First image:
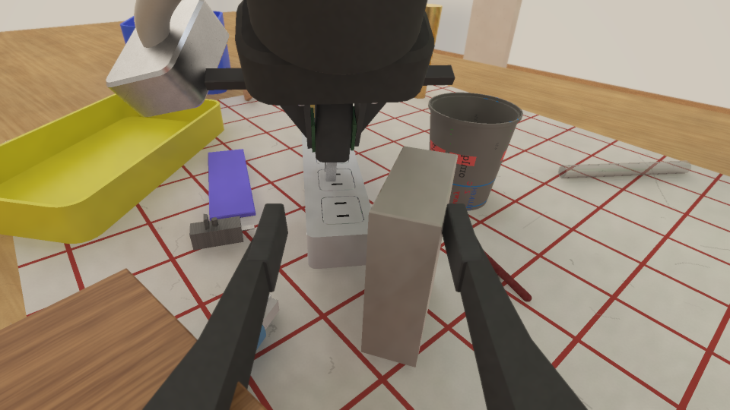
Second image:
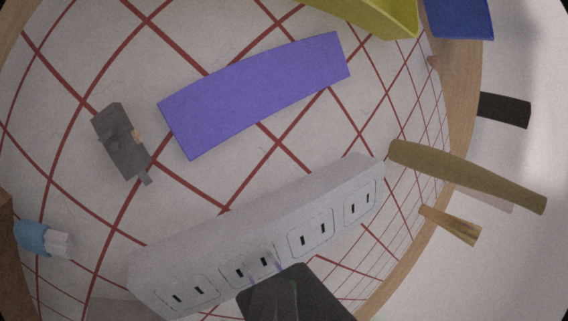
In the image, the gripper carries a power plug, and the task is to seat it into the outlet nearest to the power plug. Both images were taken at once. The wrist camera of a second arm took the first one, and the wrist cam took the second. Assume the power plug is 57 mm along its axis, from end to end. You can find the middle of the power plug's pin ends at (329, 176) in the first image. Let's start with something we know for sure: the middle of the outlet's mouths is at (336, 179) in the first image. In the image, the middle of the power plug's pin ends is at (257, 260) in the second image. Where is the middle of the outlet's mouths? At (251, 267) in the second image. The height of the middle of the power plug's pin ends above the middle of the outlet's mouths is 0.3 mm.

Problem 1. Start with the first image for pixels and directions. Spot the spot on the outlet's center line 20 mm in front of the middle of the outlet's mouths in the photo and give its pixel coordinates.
(336, 150)
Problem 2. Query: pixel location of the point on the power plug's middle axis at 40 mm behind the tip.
(332, 116)
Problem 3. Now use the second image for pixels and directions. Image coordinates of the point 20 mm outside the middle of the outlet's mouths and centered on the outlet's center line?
(270, 299)
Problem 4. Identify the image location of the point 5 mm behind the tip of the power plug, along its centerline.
(261, 267)
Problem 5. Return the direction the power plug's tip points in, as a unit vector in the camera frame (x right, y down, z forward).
[-0.47, -0.32, 0.82]
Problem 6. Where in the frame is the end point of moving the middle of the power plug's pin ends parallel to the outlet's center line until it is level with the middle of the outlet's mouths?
(256, 259)
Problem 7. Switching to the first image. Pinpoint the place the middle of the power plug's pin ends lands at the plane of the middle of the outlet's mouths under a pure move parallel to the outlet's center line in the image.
(329, 176)
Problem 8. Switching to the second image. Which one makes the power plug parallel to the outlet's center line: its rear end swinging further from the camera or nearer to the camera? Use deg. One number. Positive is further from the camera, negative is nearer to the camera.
-2.8
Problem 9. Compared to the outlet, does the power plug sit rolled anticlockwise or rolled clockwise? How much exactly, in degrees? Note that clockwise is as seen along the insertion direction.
0.0°
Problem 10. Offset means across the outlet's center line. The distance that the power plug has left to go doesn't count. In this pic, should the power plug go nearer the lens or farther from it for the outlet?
Farther
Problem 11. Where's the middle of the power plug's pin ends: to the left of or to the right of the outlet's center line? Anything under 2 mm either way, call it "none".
right
